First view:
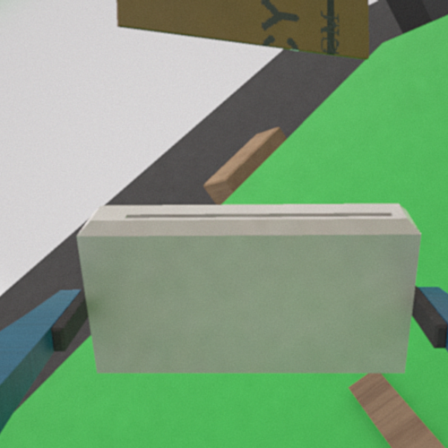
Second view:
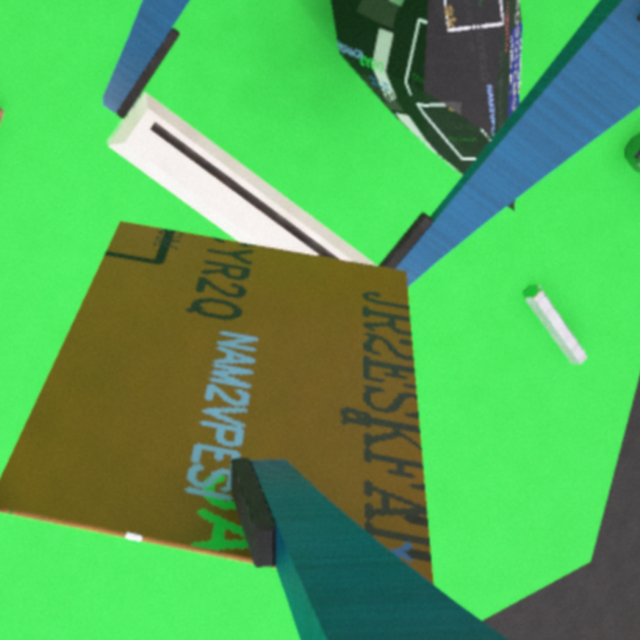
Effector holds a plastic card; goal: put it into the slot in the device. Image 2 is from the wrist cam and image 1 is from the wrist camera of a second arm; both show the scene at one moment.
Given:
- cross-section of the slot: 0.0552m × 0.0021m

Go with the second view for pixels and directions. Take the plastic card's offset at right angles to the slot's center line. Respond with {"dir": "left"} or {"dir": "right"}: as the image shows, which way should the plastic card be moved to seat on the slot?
{"dir": "right"}
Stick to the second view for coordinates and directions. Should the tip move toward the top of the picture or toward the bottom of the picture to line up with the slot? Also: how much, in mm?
Up, 5.6 mm
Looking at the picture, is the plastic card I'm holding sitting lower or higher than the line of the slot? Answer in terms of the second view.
lower
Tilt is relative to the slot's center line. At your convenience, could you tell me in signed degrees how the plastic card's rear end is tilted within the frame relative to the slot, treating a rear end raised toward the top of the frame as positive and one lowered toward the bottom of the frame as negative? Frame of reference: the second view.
-18°
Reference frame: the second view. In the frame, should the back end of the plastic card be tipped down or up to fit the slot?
up
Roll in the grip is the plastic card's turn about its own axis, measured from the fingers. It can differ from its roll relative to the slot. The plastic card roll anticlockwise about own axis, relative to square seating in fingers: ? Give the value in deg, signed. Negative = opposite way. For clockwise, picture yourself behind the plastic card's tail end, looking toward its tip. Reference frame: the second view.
-7
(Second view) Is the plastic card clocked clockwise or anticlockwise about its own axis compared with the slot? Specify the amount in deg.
Anticlockwise, 28°
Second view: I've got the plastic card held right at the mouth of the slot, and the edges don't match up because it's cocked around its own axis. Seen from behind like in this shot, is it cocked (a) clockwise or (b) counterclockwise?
b
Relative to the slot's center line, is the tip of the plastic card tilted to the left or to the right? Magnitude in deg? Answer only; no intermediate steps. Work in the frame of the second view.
Right, 12°
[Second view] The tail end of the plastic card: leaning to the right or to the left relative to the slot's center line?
Left
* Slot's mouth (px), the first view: (258, 215)
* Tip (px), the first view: (255, 45)
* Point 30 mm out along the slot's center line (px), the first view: (257, 64)
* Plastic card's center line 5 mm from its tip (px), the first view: (255, 18)
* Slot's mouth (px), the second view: (255, 202)
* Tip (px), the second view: (261, 247)
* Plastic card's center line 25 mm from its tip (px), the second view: (249, 310)
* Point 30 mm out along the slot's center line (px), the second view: (279, 215)
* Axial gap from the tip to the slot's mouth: 32.7 mm
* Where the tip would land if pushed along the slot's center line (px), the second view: (238, 228)
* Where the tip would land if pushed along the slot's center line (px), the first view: (256, 204)
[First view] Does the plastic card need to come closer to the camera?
Yes.
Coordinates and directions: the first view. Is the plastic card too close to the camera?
No.
